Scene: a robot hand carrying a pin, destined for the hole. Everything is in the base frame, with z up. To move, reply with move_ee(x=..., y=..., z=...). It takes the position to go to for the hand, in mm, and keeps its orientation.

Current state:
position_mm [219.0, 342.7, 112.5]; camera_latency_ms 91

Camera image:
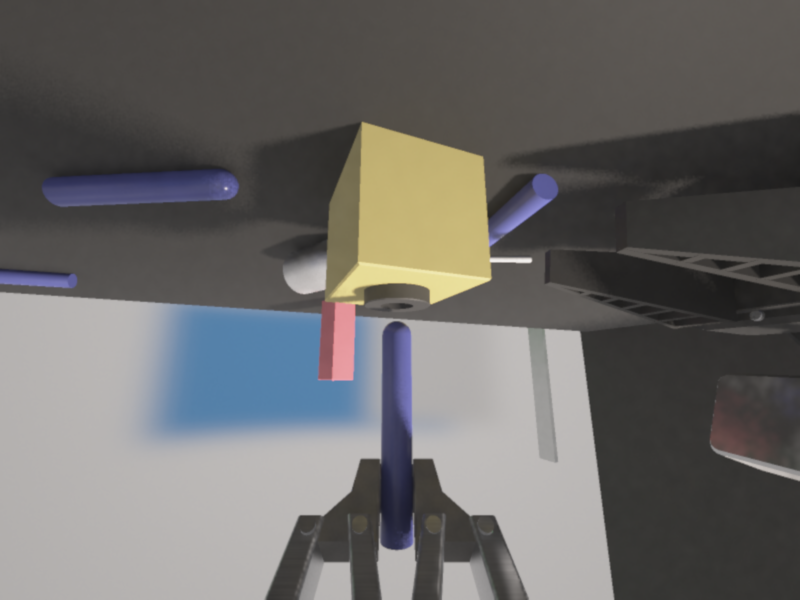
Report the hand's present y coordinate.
342.7 mm
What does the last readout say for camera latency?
91 ms
